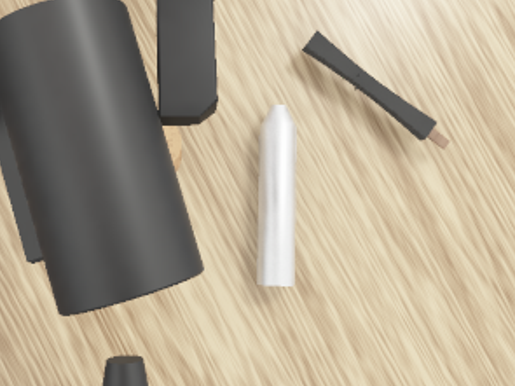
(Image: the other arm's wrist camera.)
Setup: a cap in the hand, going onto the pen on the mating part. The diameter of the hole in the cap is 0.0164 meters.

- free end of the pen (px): (124, 359)
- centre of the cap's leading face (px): (133, 292)
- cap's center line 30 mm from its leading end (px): (70, 74)
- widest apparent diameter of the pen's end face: 37 px
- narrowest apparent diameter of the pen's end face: 8 px
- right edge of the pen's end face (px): (143, 358)
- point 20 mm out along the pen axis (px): (122, 199)
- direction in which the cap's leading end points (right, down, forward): [0.28, 0.96, -0.06]
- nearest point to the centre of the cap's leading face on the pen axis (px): (123, 295)
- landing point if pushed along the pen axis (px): (134, 354)
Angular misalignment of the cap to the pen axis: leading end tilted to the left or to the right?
right
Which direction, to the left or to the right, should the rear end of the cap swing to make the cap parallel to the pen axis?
right
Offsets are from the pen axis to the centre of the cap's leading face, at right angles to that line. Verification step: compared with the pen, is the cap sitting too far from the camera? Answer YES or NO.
YES
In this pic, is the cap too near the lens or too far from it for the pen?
Too far
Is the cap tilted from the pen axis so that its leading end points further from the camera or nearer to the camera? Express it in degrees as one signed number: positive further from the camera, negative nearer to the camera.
-2
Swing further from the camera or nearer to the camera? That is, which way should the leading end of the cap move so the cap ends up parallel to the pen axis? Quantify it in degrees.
further, 2°
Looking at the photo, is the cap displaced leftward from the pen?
No
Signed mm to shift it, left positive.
1 mm
